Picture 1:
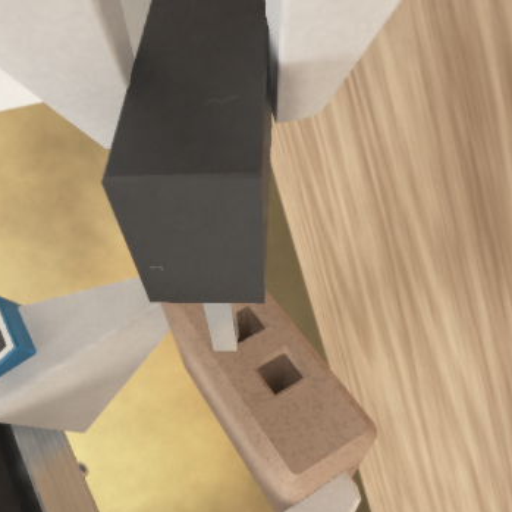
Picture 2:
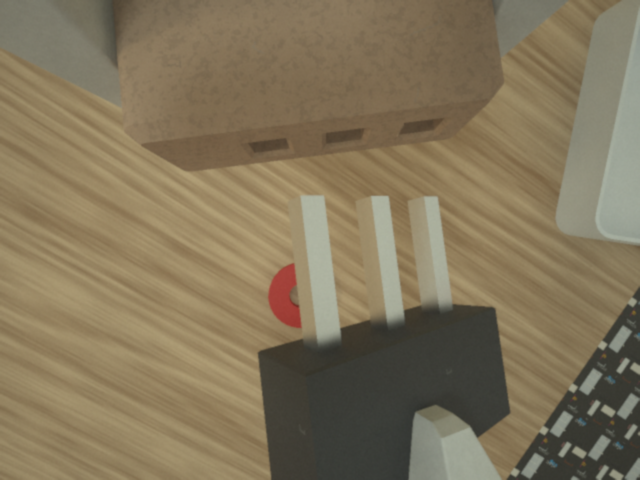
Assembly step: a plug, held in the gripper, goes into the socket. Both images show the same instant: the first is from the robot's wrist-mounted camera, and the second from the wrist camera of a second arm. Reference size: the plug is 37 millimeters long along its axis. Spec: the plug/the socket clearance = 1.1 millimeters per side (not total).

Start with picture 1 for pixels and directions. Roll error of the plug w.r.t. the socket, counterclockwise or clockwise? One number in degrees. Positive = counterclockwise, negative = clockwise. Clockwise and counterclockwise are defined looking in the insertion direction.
-35
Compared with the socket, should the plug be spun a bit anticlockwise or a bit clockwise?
anticlockwise
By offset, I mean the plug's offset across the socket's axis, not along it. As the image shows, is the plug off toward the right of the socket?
No
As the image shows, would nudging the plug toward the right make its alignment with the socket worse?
No
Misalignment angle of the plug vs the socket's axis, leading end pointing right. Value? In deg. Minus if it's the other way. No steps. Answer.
0
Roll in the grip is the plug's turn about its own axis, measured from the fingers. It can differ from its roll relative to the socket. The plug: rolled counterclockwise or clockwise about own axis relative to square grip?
Clockwise
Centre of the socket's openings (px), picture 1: (243, 322)
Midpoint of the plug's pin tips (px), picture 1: (231, 278)
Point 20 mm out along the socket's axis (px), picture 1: (235, 249)
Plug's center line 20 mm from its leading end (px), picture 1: (219, 184)
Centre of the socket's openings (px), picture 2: (345, 139)
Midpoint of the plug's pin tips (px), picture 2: (371, 198)
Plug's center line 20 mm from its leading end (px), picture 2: (388, 328)
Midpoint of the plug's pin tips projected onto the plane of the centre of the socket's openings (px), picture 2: (364, 137)
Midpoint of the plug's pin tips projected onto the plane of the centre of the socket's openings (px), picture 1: (235, 310)
